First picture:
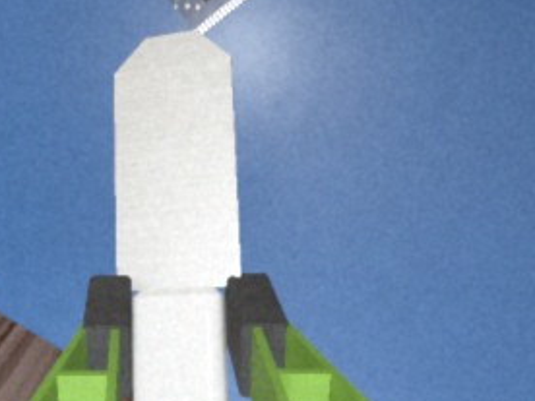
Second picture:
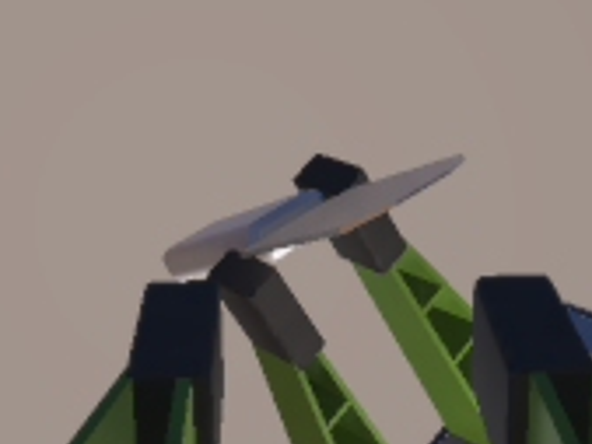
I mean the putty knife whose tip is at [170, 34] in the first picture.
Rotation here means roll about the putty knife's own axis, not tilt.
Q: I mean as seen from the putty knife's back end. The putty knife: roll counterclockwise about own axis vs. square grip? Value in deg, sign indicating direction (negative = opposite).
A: 17
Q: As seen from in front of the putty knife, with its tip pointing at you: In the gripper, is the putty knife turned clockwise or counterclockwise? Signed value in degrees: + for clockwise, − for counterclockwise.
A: 17
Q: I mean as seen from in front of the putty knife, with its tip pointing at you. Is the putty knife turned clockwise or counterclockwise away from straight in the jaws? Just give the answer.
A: Clockwise
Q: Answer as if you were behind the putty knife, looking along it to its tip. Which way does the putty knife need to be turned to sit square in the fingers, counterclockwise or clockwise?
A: Clockwise
